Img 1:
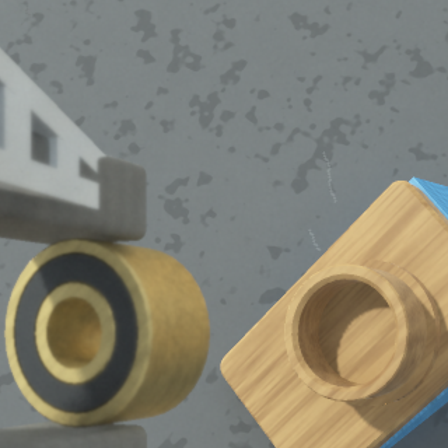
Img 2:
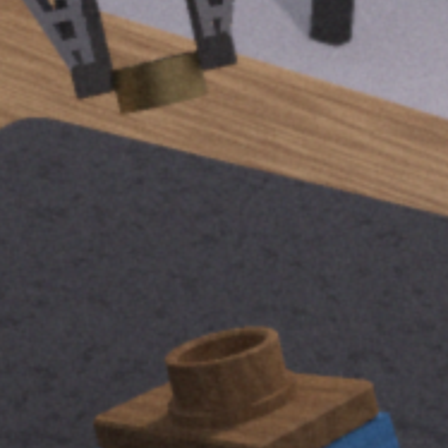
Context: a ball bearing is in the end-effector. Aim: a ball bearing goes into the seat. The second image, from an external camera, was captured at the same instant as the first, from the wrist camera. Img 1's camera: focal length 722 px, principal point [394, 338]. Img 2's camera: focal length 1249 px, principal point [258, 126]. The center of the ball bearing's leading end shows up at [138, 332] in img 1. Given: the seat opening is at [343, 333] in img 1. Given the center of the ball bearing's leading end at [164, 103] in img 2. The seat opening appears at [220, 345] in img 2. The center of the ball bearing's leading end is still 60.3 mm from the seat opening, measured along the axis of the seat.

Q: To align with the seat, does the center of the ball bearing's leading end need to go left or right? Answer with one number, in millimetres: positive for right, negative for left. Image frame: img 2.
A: 0.0
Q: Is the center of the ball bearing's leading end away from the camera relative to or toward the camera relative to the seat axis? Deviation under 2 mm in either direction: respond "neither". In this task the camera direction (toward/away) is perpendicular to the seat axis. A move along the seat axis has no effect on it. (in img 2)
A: neither
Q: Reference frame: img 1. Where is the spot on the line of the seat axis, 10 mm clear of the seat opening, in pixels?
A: [321, 333]
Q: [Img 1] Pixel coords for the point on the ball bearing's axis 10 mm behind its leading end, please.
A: [77, 332]
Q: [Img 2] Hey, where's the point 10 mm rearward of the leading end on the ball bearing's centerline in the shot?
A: [154, 62]
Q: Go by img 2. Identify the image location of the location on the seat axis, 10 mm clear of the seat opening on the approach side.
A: [211, 306]
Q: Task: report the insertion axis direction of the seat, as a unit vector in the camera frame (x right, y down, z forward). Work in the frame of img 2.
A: [0.22, 0.97, 0.09]
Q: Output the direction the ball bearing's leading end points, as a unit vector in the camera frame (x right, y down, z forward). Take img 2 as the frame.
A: [0.22, 0.97, 0.09]
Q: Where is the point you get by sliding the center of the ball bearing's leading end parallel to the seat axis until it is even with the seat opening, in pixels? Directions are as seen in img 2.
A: [220, 345]
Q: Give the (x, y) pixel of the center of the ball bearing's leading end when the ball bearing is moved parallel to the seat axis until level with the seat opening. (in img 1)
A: [343, 333]
